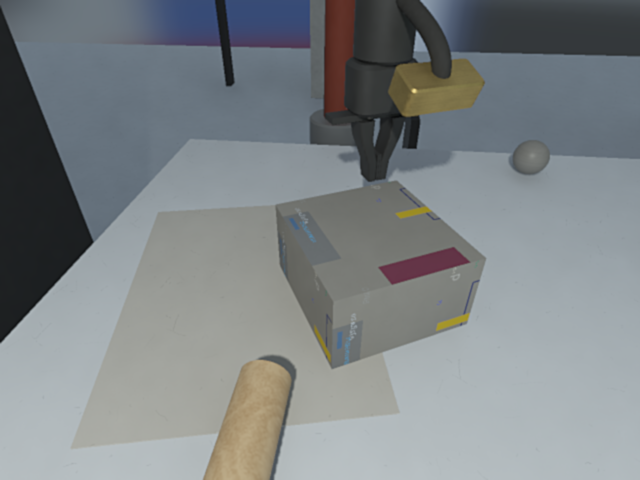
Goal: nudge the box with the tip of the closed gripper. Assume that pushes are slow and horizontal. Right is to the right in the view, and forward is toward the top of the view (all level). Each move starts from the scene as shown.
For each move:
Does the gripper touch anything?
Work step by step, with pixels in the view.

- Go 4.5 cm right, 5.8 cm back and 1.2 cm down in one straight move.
Path of the gripper's tip: (372, 176) to (426, 217)
Height above the table: 5.0 cm to 3.8 cm
After 3.6 cm, a finger hits the box at (396, 180).
Answer: Yes

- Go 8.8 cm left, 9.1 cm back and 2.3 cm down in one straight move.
Path of the gripper's tip: (372, 176) to (281, 248)
Height above the table: 5.0 cm to 2.7 cm
After 8.2 cm, a finger hits the box at (329, 193).
Answer: Yes

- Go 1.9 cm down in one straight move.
Path of the gripper's tip: (372, 176) to (371, 192)
Height above the table: 5.0 cm to 3.1 cm
Nothing is in the way.
Answer: No

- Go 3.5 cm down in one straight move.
Path of the gripper's tip: (372, 176) to (370, 205)
Height above the table: 5.0 cm to 1.5 cm
Nothing is in the way.
Answer: No

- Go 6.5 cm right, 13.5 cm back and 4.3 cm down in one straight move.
Path of the gripper's tip: (372, 176) to (465, 299)
Height above the table: 5.0 cm to 0.7 cm
After 3.4 cm, a finger hits the box at (392, 181).
Answer: Yes
